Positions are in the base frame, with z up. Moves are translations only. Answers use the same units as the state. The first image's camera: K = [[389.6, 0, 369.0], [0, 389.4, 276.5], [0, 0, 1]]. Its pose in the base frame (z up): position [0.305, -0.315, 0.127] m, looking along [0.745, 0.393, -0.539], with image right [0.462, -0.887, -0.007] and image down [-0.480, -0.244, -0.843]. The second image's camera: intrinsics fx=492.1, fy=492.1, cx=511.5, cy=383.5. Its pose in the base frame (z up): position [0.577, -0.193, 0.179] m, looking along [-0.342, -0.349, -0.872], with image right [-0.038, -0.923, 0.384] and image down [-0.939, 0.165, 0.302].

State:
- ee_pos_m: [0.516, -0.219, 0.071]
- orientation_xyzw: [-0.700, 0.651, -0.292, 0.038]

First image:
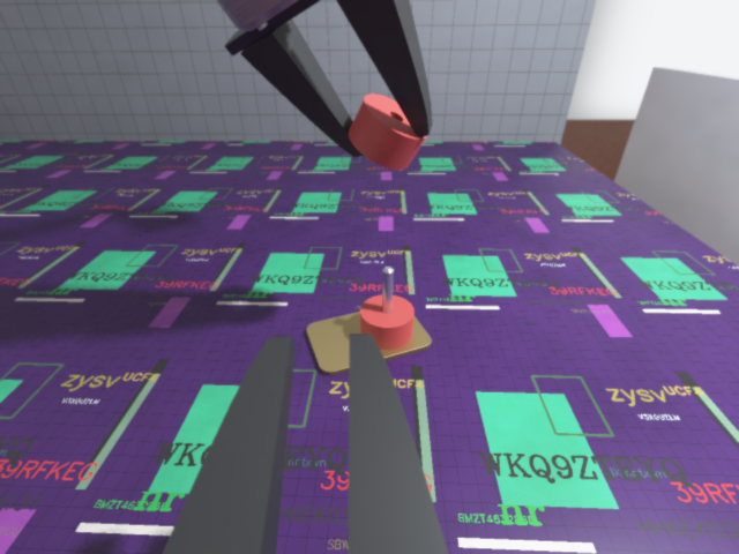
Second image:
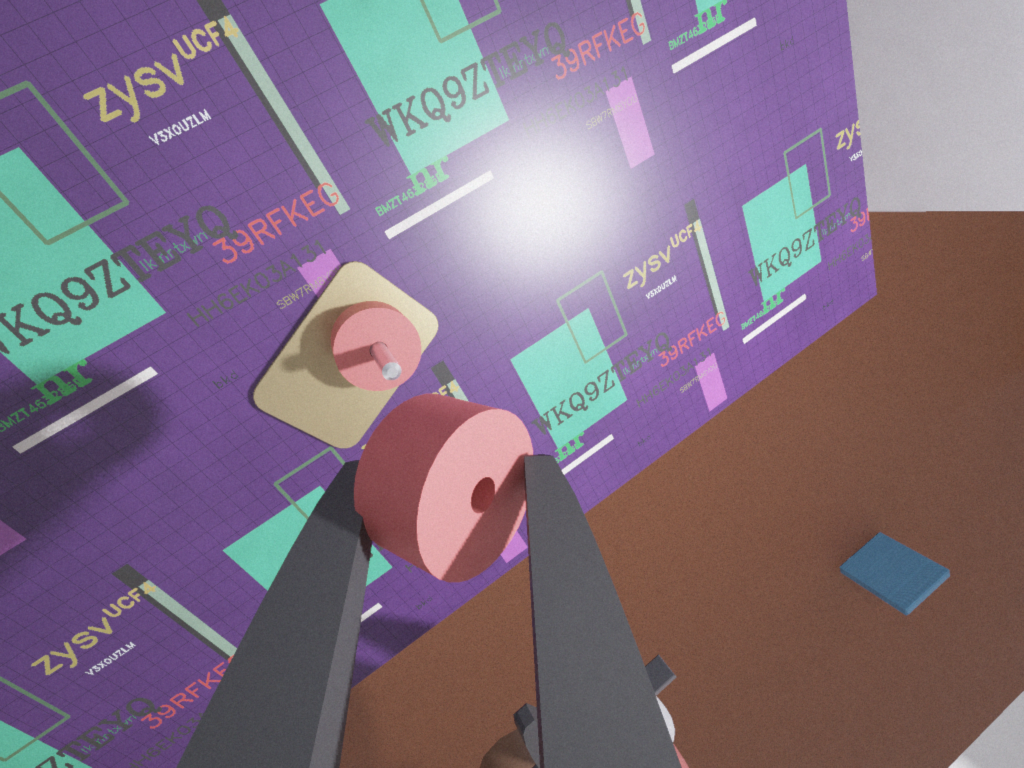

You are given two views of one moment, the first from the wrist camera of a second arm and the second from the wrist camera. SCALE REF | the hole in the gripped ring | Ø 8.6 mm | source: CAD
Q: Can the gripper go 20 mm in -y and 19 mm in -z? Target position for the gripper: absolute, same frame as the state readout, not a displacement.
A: [0.516, -0.239, 0.052]
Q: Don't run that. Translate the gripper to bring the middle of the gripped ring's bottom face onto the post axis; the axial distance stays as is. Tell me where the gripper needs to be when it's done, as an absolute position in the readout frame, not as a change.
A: [0.517, -0.226, 0.071]
